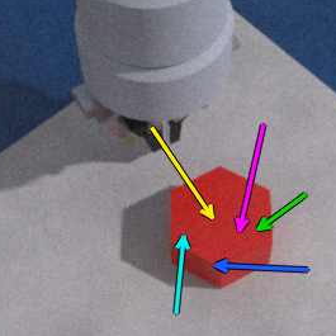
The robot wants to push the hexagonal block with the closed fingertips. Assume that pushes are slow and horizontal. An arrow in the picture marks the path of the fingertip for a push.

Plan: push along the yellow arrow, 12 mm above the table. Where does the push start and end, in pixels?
From (152, 128) to (211, 217)

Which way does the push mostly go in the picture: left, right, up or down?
down

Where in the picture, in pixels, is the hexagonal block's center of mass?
(220, 226)

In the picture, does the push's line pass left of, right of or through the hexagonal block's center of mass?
Through it

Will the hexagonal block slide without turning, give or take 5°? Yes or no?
Yes
